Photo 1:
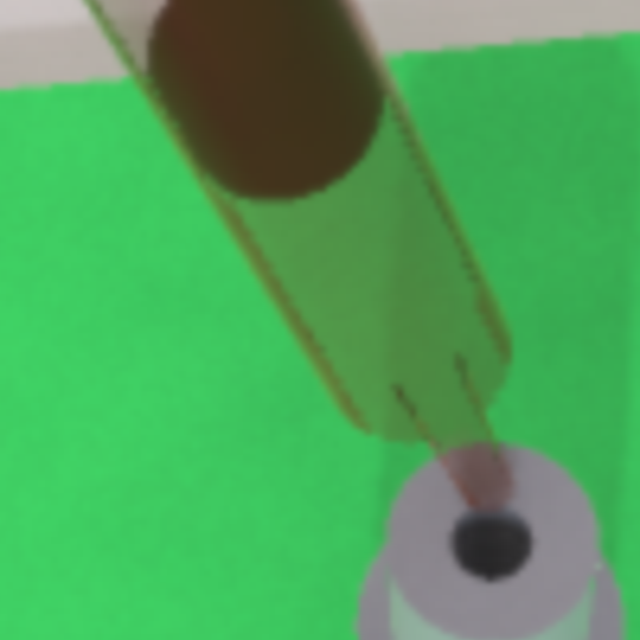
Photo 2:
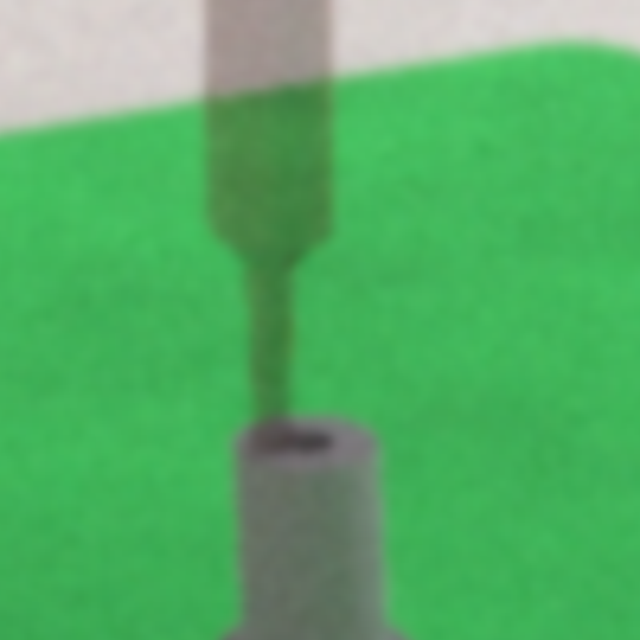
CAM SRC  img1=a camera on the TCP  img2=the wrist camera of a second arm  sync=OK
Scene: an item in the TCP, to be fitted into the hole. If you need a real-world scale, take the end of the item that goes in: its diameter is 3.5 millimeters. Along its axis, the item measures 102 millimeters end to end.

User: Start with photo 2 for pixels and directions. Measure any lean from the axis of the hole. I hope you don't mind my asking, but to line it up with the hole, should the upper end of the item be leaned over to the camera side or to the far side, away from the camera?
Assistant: Far side
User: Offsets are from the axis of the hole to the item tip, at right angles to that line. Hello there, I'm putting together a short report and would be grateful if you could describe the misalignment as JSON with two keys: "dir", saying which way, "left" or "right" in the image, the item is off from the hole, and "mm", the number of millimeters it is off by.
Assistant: {"dir": "left", "mm": 2}
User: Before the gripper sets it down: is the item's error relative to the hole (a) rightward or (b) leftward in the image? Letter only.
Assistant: b
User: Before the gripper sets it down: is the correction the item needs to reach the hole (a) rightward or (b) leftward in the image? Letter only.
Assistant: a
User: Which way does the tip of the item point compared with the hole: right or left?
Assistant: Left
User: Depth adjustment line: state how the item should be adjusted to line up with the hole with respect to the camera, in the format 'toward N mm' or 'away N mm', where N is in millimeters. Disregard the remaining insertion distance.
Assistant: away 1 mm
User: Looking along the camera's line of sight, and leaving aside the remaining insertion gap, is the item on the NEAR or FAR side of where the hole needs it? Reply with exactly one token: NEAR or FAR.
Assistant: NEAR
